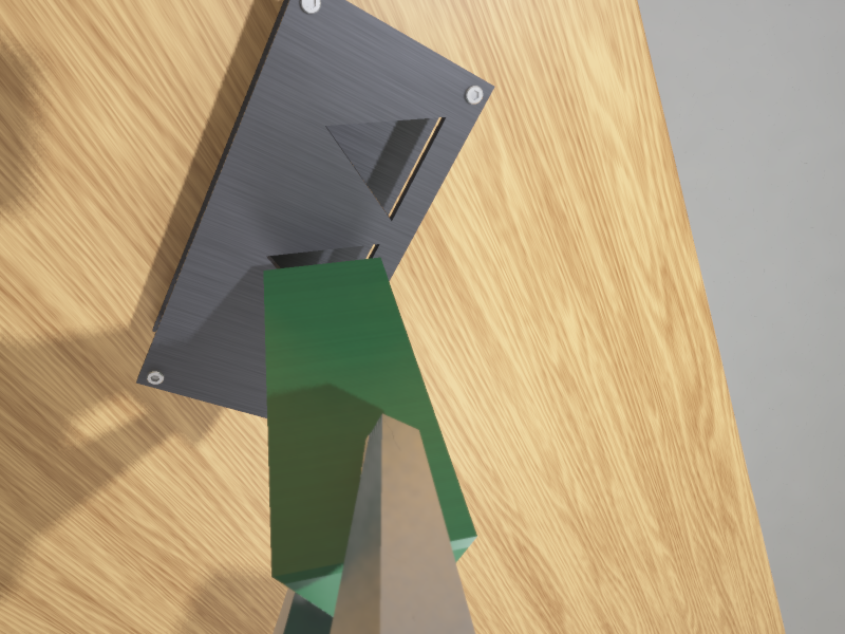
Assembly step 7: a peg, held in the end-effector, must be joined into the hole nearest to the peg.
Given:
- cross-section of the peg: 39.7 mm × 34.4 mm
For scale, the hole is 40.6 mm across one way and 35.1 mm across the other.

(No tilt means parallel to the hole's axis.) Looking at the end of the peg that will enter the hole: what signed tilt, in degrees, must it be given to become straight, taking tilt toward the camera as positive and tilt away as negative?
-5°
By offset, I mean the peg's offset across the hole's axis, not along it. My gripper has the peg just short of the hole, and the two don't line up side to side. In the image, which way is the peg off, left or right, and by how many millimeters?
Left, 1.1 mm
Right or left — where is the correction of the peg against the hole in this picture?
Right
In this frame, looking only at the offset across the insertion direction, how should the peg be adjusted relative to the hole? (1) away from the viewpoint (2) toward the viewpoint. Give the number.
1
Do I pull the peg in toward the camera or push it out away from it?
Push it out away from the camera, 0.8 mm.
